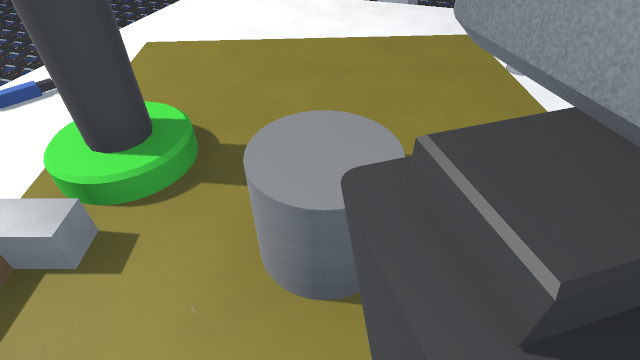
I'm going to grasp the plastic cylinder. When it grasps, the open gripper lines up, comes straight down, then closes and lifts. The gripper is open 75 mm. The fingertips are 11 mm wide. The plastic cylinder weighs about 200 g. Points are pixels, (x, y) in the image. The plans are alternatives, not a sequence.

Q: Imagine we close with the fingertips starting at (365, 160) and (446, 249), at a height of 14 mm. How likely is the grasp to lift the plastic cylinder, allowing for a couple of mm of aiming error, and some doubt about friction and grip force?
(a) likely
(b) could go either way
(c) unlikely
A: c

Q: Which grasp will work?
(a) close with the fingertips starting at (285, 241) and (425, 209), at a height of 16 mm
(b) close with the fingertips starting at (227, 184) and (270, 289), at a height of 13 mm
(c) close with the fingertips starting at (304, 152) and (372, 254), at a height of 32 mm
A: (c)

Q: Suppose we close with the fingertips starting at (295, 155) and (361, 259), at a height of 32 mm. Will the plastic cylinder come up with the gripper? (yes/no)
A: yes
